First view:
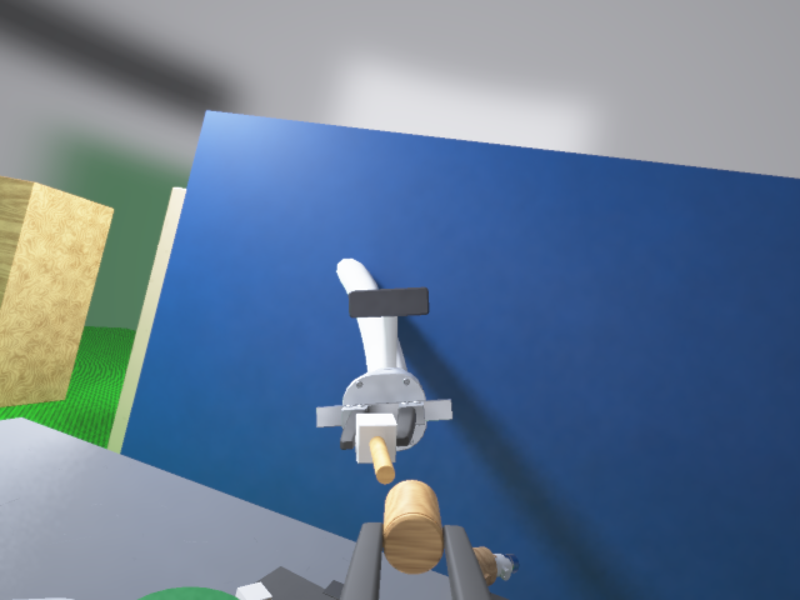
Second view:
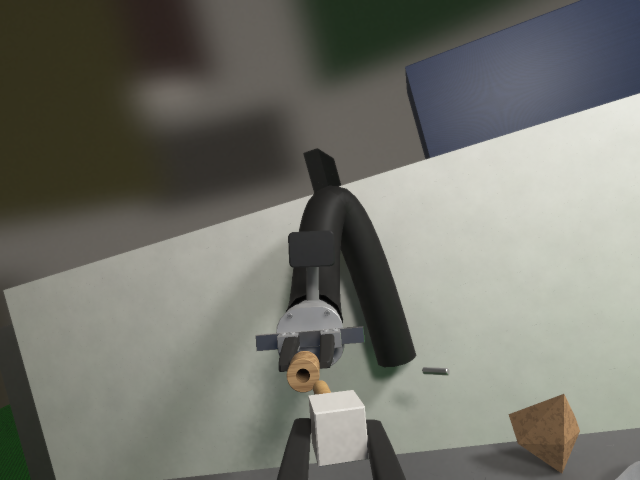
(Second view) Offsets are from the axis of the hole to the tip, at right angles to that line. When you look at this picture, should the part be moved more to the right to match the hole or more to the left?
left
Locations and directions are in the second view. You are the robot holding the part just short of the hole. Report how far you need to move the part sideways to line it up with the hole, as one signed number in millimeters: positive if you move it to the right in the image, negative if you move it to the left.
-9.9 mm
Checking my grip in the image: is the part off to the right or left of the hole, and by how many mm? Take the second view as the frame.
Right, 9.9 mm
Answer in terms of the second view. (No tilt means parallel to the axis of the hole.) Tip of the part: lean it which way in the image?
Right
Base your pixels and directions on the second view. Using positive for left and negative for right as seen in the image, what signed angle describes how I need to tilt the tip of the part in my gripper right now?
-8.4°
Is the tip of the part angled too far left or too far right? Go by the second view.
Too far left
